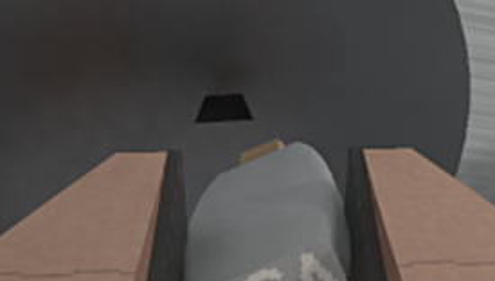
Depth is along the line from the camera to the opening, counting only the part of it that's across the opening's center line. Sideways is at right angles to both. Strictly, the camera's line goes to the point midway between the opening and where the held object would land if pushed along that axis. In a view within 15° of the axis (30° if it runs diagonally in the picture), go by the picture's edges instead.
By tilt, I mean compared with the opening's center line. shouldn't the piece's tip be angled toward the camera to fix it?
yes

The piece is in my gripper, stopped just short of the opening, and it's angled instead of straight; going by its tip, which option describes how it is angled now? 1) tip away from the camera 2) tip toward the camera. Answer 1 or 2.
1

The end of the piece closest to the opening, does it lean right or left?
It leans right.

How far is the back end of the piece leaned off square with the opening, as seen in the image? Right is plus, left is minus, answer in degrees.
-7°

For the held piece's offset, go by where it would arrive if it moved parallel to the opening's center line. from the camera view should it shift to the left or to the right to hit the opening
to the left

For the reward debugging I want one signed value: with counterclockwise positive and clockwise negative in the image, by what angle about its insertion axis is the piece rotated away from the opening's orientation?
22°

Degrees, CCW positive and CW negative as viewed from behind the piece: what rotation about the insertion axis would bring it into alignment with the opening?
-22°

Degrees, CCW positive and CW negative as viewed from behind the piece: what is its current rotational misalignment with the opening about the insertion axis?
22°

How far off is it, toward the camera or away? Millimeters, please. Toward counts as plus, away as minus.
-3.4 mm
